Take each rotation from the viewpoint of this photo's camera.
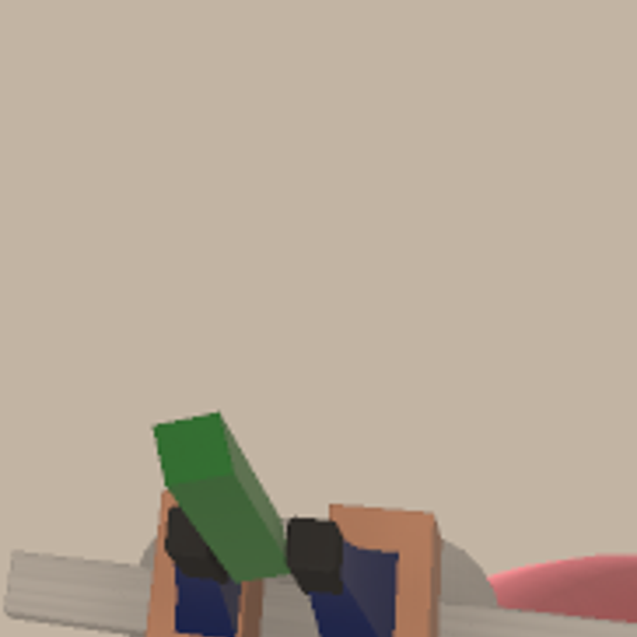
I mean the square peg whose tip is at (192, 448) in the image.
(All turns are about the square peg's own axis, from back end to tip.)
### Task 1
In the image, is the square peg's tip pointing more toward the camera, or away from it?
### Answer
Toward

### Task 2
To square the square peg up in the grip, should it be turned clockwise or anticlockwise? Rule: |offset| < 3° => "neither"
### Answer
Clockwise

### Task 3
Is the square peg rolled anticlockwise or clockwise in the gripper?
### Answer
Anticlockwise
